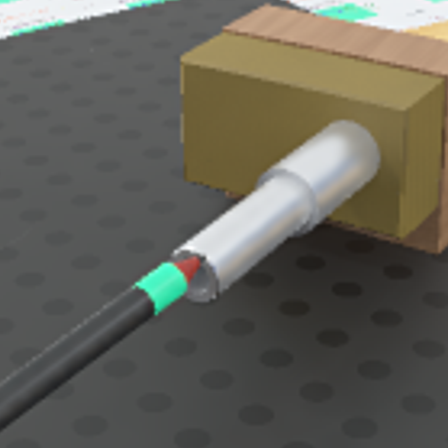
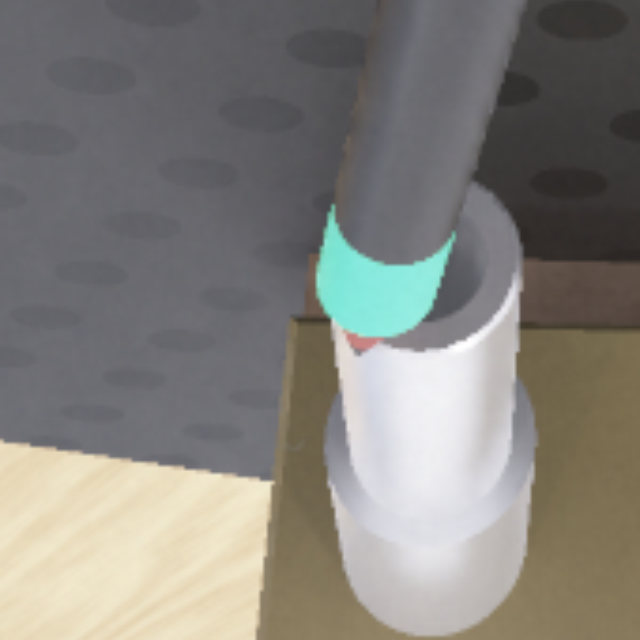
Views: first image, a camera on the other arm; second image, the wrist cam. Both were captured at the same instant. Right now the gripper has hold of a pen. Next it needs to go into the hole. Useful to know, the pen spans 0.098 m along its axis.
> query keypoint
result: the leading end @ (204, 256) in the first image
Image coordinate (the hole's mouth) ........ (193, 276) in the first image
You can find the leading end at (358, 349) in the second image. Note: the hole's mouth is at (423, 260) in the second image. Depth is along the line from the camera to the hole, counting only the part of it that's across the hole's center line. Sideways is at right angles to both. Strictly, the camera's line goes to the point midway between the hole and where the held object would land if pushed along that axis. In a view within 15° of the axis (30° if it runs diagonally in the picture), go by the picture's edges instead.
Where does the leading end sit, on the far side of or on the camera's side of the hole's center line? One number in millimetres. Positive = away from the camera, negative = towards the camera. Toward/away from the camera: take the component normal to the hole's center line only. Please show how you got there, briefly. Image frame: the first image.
The first image: leading end at (204, 256), hole at (193, 276)
The second image: leading end at (358, 349), hole at (423, 260)
Let g be the gap along the axis, d the offset away from the first image's camera, and s the offset downward in the first image
s ≈ -1.8 mm
In the first image it looks -4.4 mm out along the axis: 0.69 g + 0.72 d = -4.4
In the second image it looks -4.3 mm across the axis (right is positive): 0.77 d - 0.64 s = -4.3
Solving: g = 1.0 mm, d = -7.1 mm
Final answer: -7.1
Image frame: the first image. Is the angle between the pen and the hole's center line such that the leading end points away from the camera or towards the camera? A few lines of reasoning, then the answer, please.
Leading end at (204, 256)
50 mm back along its center line: (32, 383)
If it were straight, that would be at (57, 371)
The difference has a component of 29.6 px away from the camera
At about 3.39 px/mm, that's 29.6 / 3.39 = 8.7 mm
Its back end leans asin(8.7 / 50) = 10° that way, so its leading end points towards the camera
Final answer: towards
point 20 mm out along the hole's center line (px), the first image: (139, 319)
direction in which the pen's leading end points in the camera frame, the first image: [0.66, -0.52, 0.53]
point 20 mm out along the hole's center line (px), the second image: (419, 137)
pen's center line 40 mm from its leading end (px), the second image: (448, 13)
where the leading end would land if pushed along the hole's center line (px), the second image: (359, 354)
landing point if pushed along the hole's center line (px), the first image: (207, 254)
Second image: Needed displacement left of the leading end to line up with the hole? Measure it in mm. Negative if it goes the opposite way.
-4.6
